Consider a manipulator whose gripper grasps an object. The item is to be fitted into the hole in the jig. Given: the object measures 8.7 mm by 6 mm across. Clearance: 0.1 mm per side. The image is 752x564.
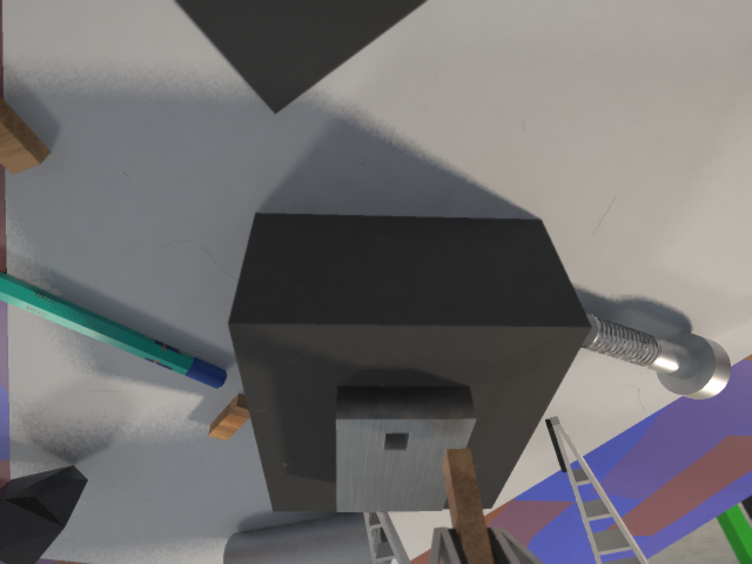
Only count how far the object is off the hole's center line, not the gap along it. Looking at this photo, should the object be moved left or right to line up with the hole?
It should be moved left.

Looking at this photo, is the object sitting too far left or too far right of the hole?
It's sitting too far right.
